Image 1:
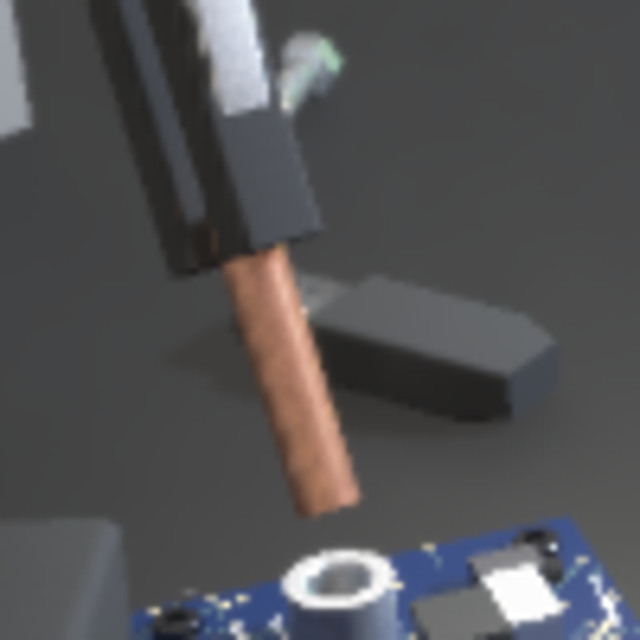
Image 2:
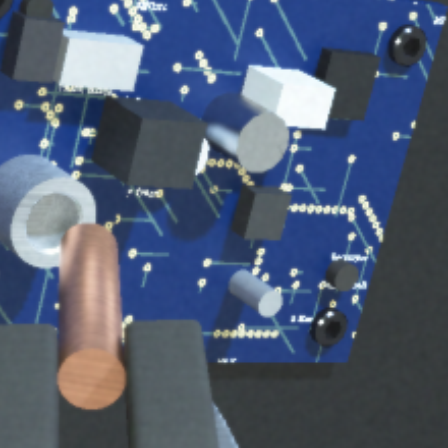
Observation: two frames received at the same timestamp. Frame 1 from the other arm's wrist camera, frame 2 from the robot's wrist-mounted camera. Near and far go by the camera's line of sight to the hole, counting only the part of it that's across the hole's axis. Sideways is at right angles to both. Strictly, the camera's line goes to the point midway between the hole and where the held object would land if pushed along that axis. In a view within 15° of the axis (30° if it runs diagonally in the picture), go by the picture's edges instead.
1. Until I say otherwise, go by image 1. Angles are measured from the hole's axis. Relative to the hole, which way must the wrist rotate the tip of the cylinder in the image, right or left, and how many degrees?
Left, 10 degrees

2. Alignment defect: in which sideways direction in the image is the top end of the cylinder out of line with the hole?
Left

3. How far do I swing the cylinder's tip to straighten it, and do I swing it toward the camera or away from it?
26°, away from the camera

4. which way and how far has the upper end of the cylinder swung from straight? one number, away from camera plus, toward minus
+26°
